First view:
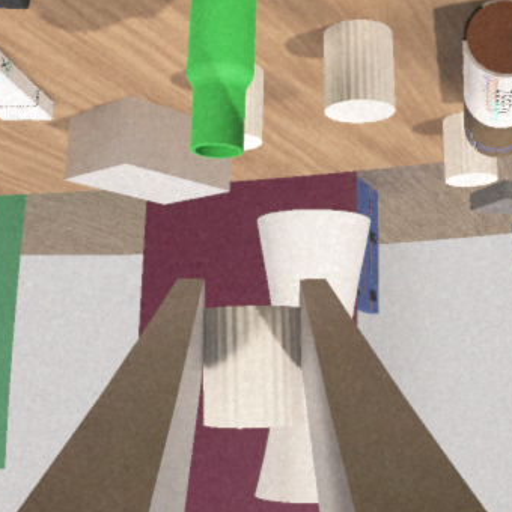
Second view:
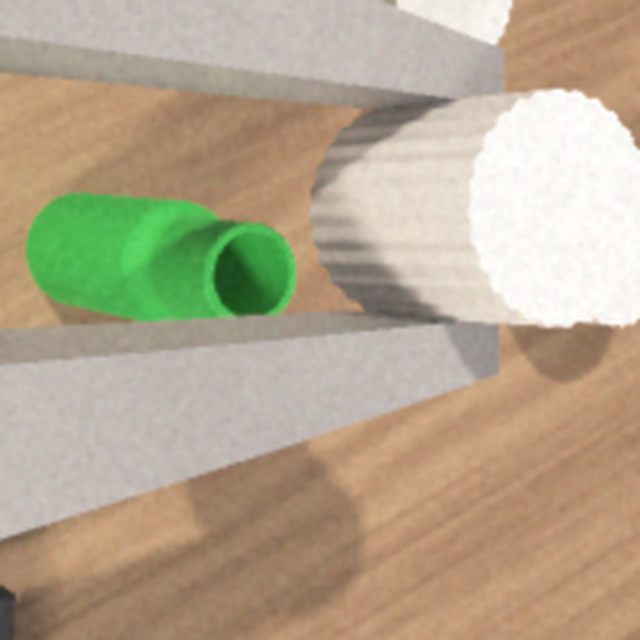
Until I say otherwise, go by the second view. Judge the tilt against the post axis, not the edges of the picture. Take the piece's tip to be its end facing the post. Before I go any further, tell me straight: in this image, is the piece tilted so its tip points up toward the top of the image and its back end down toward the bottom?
No
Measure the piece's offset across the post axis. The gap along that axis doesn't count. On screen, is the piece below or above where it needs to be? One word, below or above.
above
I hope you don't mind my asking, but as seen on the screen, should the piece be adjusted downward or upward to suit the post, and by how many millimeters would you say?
Downward, 7 mm
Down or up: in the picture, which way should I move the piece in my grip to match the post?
down
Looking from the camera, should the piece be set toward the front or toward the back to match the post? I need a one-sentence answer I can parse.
It should be set toward the back.
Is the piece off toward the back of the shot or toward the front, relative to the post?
Toward the front
